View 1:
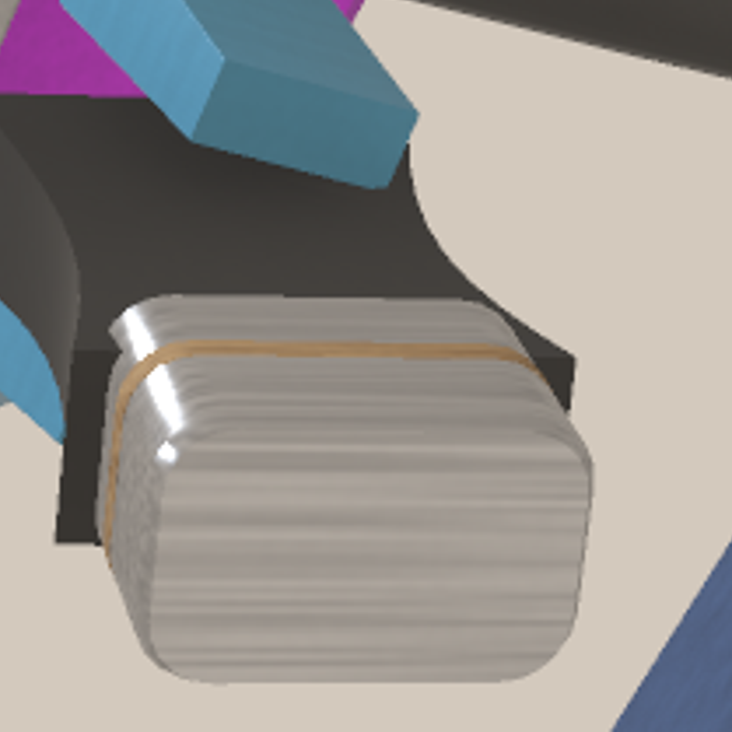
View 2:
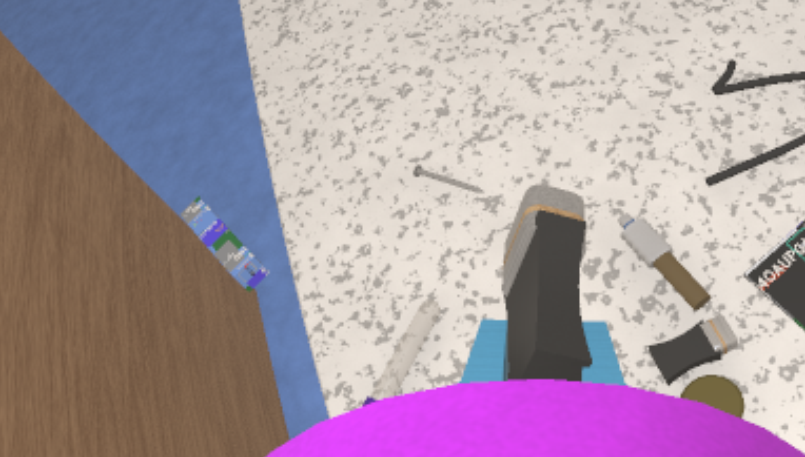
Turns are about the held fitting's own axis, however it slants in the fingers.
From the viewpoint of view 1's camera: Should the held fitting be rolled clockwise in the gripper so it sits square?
Yes

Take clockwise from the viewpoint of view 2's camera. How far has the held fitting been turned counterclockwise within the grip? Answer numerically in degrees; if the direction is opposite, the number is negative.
-18

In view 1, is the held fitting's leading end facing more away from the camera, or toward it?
Toward
